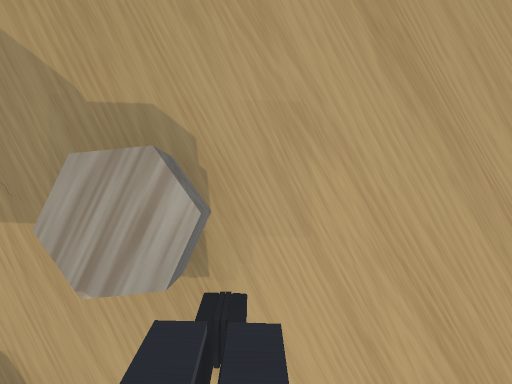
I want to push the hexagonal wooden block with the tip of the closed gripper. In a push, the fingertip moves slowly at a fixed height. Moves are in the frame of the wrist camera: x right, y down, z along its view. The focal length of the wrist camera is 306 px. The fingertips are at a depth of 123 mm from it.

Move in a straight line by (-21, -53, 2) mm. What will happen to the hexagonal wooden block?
It slides, and turns counterclockwise by about 30° (seen from above).
